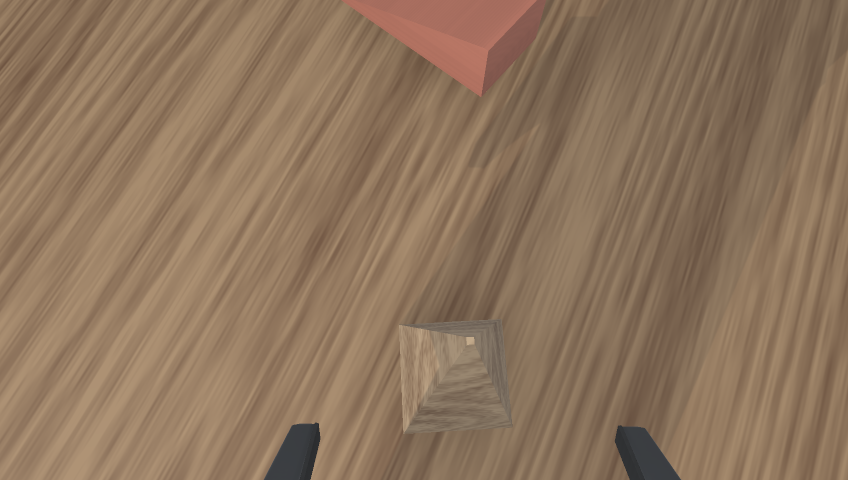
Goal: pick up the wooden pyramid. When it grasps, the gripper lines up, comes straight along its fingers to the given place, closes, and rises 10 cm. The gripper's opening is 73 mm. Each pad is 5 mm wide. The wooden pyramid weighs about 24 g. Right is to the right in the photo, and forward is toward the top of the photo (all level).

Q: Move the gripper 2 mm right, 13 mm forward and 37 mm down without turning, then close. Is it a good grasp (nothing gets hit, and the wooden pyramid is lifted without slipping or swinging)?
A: Yes

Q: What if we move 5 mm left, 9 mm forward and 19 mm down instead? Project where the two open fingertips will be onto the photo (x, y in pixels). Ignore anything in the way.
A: [317, 396] and [572, 398]
